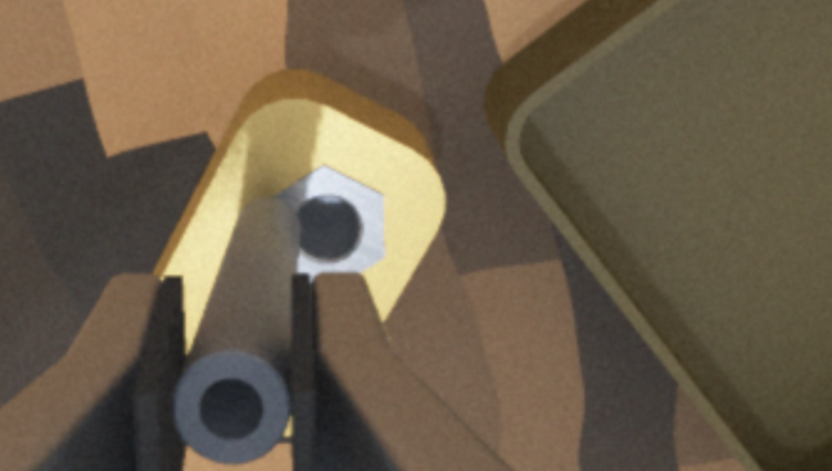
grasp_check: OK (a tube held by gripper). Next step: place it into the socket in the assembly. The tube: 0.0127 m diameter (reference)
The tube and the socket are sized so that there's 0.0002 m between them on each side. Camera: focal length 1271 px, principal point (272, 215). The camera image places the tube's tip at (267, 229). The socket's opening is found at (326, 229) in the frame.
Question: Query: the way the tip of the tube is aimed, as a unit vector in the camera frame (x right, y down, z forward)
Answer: [0.03, -0.16, 0.99]

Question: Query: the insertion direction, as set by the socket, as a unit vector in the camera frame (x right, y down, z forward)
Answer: [0.01, -0.32, 0.95]

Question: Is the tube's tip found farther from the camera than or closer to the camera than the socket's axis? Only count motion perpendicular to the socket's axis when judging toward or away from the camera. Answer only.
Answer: Closer

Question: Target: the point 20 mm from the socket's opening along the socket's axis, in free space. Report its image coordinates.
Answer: (329, 266)

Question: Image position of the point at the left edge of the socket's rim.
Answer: (293, 230)

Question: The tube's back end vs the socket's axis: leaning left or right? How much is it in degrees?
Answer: Left, 1°

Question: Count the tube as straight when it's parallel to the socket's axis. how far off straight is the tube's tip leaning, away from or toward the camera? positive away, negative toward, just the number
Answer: +10°

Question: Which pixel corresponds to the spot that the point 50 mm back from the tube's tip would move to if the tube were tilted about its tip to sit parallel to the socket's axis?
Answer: (261, 337)

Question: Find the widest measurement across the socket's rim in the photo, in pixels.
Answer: 67 px

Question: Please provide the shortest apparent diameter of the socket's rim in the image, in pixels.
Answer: 63 px

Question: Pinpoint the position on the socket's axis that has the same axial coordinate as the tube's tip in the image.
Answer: (326, 235)

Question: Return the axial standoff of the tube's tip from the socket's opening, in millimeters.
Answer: 3.4 mm
